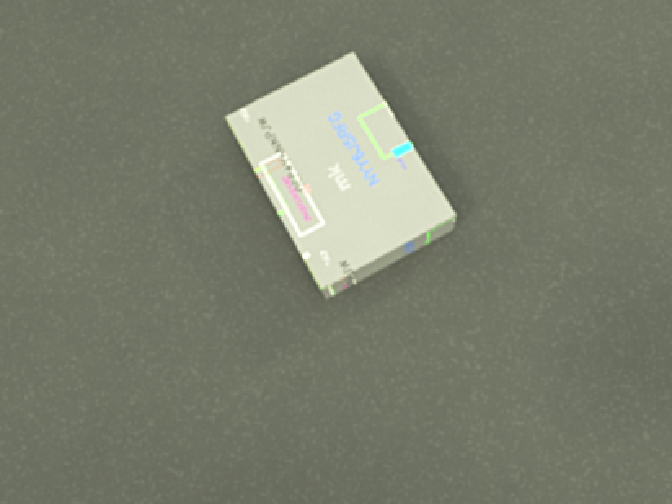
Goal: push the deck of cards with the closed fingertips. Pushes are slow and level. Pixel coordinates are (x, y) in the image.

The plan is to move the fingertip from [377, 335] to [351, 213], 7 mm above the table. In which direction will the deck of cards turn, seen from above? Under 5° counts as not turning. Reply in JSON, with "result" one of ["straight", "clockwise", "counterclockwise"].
{"result": "straight"}
